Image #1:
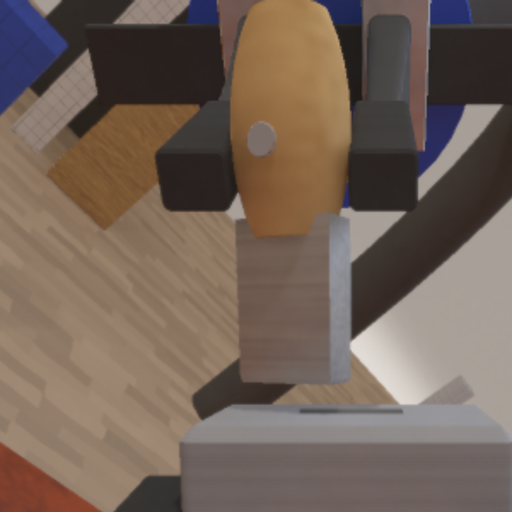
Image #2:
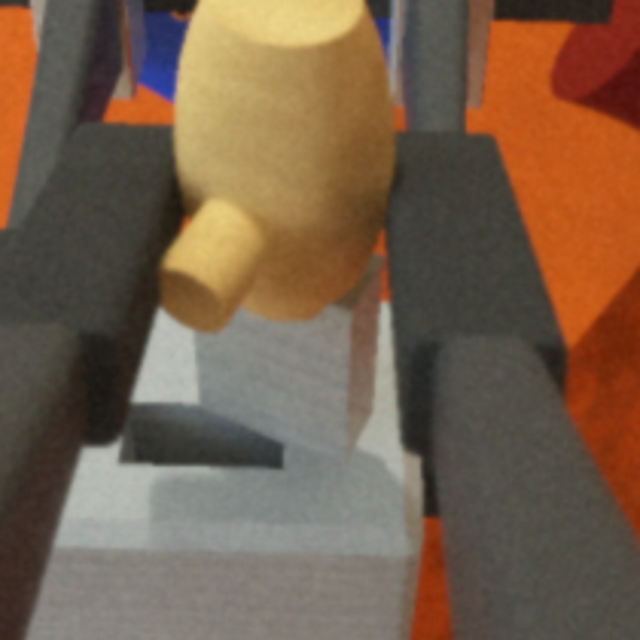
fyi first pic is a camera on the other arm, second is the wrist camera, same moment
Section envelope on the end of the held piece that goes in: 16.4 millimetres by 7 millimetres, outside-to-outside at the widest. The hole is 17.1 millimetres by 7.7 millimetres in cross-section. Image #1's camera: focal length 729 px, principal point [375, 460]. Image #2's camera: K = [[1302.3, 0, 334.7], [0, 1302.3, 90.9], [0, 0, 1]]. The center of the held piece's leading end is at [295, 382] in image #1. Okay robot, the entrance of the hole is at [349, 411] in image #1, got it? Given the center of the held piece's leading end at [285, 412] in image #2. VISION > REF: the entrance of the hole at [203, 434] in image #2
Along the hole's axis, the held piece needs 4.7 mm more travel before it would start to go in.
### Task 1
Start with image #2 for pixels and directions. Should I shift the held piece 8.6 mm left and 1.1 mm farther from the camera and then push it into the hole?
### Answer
Not yet. Twist the held piece 24° counterclockwise, as seen from its rear end. Then make that move, and guide it straight in.
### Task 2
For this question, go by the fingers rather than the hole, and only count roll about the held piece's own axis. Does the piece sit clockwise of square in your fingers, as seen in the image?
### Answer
Yes
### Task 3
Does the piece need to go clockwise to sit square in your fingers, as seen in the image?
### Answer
No
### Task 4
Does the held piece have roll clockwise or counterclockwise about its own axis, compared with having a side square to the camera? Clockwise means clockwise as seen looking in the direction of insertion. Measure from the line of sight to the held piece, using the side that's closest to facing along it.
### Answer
Clockwise
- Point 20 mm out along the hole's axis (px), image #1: [349, 283]
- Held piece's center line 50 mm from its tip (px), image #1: [289, 43]
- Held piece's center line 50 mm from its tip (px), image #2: [284, 38]
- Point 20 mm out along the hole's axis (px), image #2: [194, 315]
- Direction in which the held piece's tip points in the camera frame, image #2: [-0.02, 0.74, 0.67]
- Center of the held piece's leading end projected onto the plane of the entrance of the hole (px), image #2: [286, 438]
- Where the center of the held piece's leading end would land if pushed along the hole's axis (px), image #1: [296, 411]
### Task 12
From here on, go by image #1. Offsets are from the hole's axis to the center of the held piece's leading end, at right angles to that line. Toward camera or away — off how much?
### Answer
0.8 mm away from the camera.
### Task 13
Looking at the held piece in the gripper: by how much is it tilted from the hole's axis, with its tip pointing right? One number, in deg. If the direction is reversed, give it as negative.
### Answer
0
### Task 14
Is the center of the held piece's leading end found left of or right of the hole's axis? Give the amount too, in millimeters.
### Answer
Left, 8.7 mm
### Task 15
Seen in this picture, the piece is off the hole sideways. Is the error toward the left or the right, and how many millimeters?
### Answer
Toward the left, 8.7 mm
